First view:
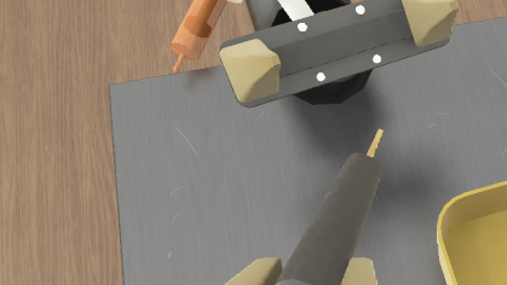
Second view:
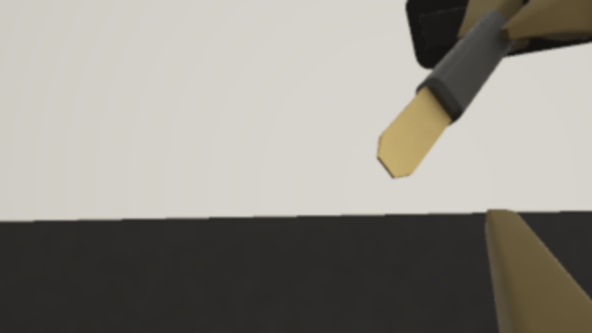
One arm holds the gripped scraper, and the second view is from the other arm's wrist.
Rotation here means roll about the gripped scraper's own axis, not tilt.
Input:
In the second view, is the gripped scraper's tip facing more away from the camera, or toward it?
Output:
toward

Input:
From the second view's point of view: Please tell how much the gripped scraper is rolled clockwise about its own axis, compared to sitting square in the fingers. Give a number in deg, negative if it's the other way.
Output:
-24

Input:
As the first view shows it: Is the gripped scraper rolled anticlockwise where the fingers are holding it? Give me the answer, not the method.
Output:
no
